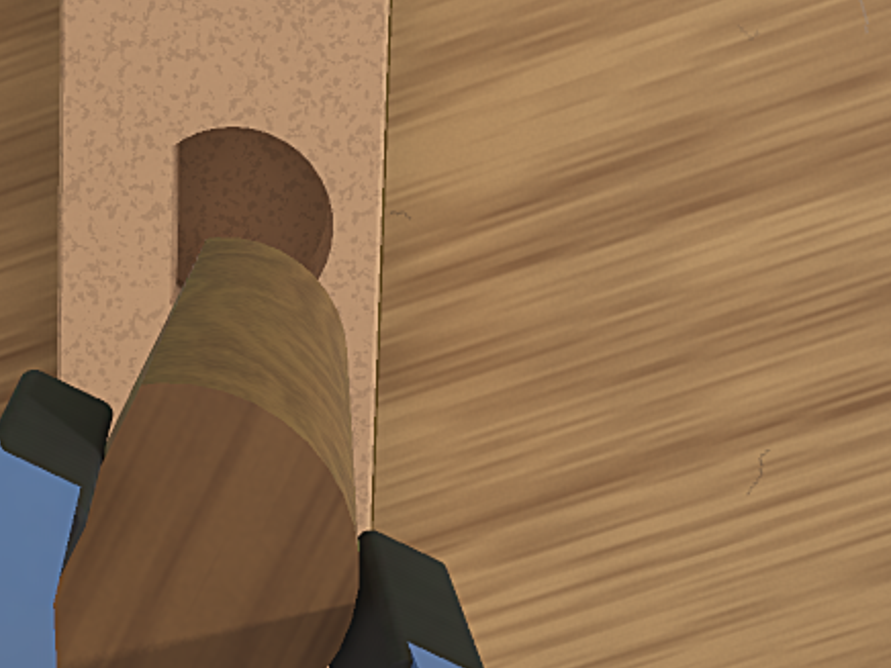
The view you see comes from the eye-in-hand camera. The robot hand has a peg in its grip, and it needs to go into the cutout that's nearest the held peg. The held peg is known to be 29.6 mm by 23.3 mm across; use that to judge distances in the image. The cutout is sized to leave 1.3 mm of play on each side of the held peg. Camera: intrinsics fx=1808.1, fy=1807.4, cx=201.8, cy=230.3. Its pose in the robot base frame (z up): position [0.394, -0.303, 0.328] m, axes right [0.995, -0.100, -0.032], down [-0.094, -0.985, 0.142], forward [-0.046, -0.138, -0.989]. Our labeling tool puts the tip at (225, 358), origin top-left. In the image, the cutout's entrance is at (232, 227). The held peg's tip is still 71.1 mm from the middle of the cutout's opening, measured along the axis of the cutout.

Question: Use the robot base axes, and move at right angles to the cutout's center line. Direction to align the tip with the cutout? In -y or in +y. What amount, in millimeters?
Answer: +y, 6.0 mm
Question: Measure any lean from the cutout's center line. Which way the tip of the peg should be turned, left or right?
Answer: It should be turned to the left.
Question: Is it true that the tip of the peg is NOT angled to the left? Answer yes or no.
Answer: yes
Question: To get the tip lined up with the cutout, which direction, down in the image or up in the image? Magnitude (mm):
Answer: up, 6.0 mm
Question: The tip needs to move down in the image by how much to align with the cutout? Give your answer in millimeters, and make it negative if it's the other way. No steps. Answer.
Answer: -6.0
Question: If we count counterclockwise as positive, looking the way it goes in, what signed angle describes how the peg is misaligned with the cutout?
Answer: -25°
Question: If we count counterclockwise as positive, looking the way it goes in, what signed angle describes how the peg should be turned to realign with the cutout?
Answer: 25°
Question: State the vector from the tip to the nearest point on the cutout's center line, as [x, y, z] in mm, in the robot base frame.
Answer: [0.4, 6.0, 0.0]
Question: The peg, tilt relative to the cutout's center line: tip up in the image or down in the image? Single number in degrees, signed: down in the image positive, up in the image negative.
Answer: 0
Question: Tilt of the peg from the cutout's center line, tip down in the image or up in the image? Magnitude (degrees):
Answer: 0 degrees
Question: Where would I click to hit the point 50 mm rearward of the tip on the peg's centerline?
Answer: (195, 471)
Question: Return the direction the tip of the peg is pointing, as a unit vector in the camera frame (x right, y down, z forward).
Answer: [0.07, -0.14, 0.99]
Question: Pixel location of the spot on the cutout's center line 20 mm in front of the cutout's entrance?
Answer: (230, 246)
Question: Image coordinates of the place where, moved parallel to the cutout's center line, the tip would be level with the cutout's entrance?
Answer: (233, 264)
